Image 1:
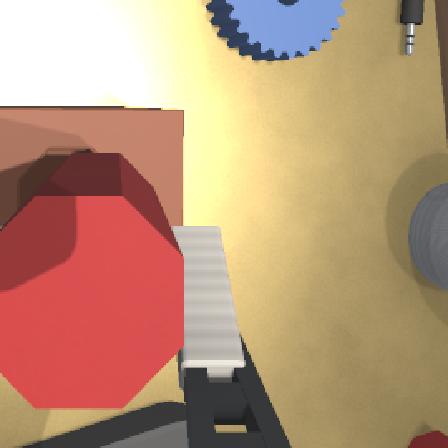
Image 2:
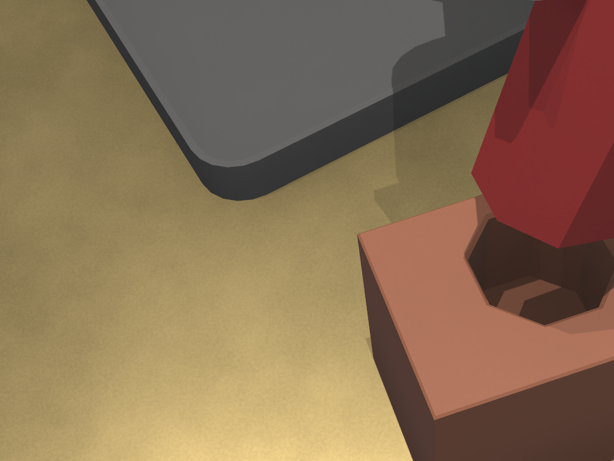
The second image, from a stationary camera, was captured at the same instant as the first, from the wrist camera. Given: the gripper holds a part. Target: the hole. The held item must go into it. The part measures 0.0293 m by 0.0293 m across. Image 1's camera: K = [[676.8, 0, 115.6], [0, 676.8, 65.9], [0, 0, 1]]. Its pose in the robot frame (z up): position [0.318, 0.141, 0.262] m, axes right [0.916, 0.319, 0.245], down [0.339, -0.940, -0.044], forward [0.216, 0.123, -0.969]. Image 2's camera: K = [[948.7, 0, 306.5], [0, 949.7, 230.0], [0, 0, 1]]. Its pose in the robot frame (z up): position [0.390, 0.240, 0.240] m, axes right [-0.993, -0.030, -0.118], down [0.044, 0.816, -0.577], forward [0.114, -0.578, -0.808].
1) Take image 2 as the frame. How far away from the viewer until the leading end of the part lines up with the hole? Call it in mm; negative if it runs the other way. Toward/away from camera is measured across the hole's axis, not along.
+2.2
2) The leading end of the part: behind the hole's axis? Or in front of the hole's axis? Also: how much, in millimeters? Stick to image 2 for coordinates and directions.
in front, 2.2 mm
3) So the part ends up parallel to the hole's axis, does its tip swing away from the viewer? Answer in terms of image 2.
yes
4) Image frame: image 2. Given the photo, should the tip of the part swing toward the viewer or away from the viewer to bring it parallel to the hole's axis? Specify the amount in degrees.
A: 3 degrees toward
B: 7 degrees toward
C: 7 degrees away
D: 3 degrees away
C
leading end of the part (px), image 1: [95, 210]
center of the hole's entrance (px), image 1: [70, 200]
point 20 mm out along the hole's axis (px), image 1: [83, 211]
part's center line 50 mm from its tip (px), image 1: [87, 254]
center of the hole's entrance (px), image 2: [541, 259]
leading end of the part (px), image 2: [551, 185]
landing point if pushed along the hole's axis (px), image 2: [539, 267]
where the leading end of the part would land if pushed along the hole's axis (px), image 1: [74, 194]
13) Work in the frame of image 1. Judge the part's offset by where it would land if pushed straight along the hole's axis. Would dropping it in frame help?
Yes
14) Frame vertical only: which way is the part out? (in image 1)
Toward the top
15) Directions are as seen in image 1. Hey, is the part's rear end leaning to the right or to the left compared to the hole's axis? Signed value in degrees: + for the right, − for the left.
-14
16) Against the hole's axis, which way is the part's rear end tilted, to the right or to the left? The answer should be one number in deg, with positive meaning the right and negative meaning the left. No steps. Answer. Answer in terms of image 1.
-14
